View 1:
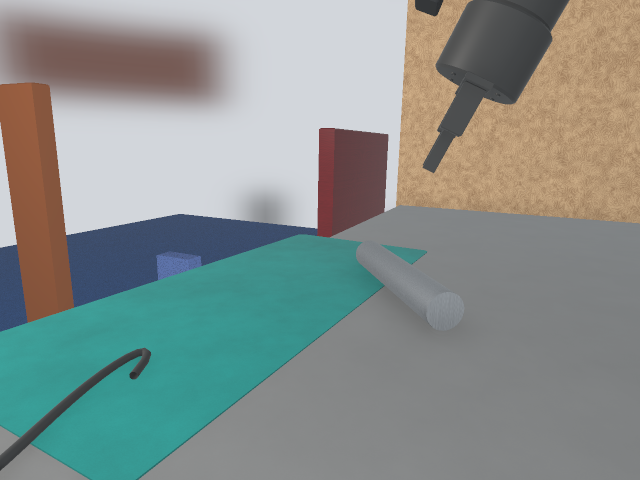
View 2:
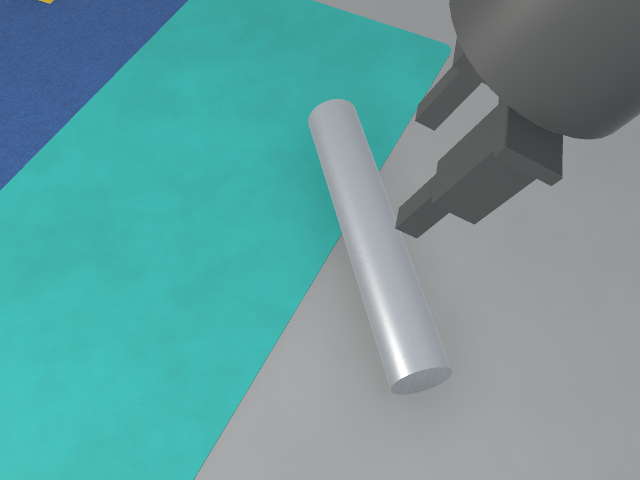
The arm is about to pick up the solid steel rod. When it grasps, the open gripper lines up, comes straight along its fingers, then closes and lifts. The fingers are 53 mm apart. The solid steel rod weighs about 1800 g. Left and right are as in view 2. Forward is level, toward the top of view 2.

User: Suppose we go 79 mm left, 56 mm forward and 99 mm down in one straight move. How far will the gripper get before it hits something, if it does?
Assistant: All the way
